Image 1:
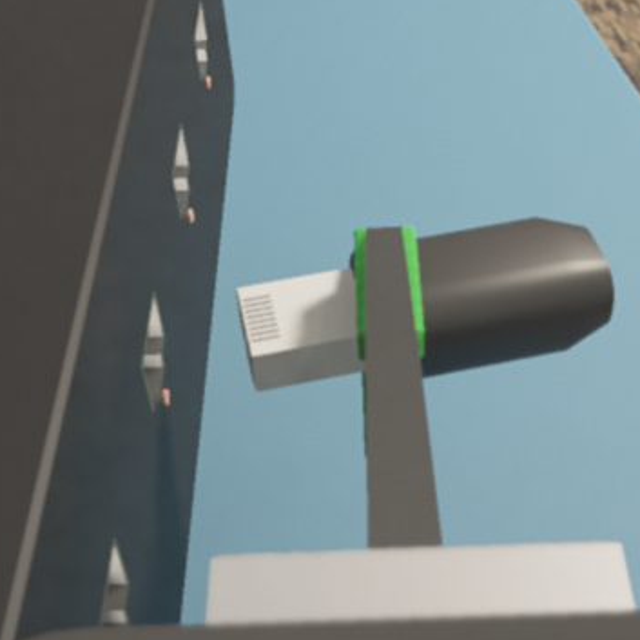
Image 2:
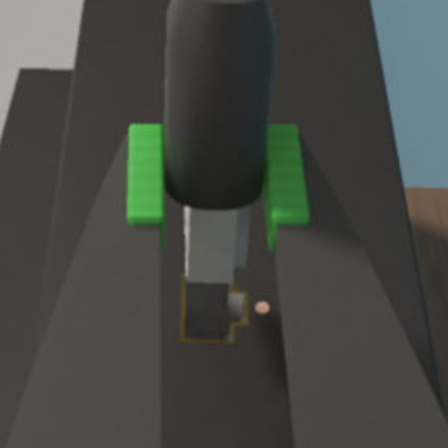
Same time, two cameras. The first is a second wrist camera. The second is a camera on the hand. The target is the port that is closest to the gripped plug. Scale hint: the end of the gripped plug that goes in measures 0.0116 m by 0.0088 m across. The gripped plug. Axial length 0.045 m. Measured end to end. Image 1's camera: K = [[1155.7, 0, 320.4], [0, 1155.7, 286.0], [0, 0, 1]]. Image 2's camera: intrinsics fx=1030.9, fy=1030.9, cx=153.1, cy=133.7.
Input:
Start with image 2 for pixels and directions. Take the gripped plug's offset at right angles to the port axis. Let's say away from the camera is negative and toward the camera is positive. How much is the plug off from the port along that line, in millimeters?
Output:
-0.7 mm

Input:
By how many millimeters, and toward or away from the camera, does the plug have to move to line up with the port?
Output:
0.7 mm toward the camera.

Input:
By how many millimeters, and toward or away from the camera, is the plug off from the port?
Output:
0.7 mm away from the camera.

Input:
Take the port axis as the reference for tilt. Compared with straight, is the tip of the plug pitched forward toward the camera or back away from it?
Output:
The tip is pitched forward toward the camera.

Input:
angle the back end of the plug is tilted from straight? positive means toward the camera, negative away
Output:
-12°

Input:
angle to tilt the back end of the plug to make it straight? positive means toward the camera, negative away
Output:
+12°
